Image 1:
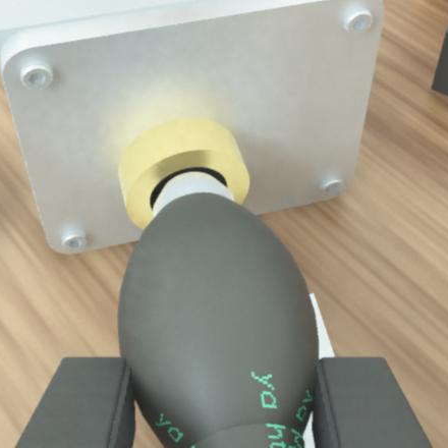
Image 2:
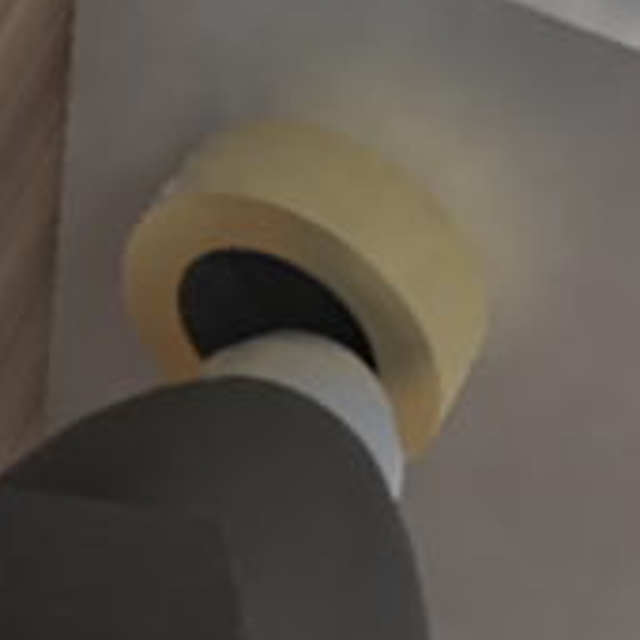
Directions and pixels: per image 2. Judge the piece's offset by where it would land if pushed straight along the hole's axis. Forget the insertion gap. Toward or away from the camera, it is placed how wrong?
Too much toward the camera
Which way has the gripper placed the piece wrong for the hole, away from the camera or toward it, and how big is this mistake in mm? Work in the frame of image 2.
Toward the camera, 1.4 mm.
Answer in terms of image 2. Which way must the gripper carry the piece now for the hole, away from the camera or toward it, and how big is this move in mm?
Away from the camera, 1.4 mm.
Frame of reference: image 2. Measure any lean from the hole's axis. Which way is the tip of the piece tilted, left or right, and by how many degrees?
Left, 3 degrees
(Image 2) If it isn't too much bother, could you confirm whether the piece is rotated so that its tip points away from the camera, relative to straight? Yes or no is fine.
Yes
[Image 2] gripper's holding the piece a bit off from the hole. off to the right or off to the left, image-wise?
to the right
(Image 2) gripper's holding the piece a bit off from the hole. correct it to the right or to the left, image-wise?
to the left
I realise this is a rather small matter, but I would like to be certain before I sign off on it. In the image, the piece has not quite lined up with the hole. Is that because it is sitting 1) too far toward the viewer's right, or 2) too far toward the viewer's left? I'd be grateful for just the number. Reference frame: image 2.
1
